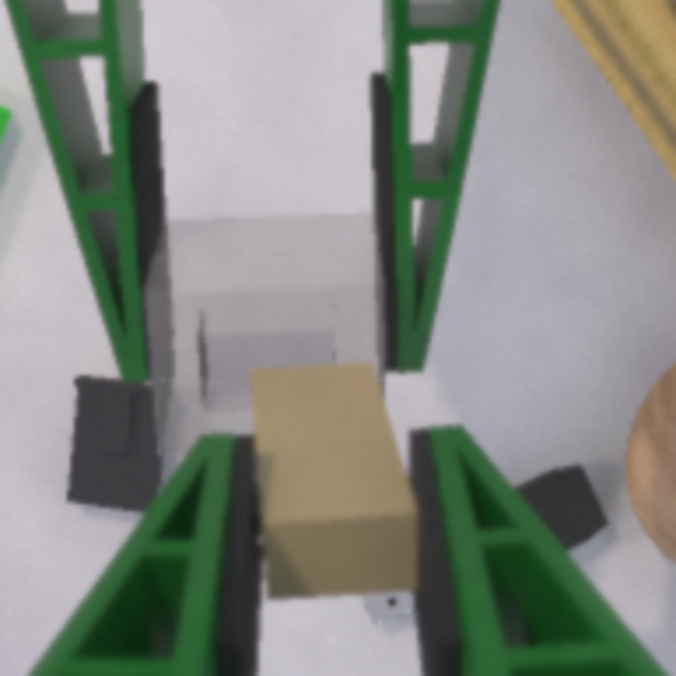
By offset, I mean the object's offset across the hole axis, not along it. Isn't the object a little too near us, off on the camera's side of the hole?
No

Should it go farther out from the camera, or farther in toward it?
Farther in toward the camera, 0.9 mm.

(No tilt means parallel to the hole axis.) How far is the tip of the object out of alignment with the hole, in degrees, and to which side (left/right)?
4 degrees, left

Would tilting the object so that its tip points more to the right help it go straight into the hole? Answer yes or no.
yes

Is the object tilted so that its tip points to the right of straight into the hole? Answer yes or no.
no

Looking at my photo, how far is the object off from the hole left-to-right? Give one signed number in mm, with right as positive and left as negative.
+4.9 mm

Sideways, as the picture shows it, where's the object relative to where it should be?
Too far right

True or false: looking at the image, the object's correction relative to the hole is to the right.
False

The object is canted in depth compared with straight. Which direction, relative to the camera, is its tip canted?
Away from the camera

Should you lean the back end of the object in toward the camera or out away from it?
away
